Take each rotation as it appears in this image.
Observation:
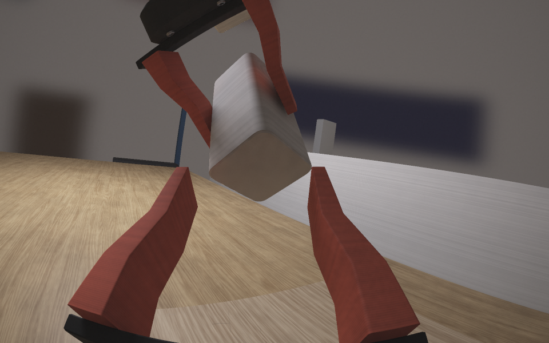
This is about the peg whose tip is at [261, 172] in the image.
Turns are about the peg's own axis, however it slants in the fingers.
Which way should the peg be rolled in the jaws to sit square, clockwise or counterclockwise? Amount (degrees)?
Clockwise, 16°
